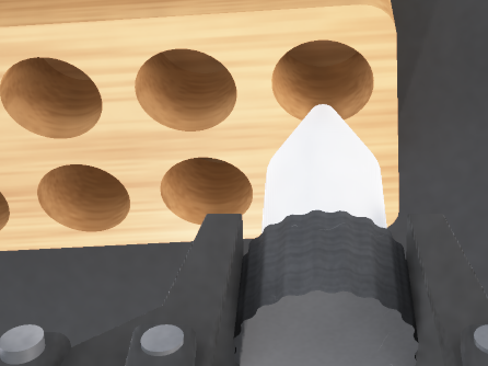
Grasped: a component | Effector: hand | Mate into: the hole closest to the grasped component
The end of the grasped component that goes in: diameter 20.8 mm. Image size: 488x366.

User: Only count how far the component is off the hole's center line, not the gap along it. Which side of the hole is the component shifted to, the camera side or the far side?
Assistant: The camera side, 2.0 mm.
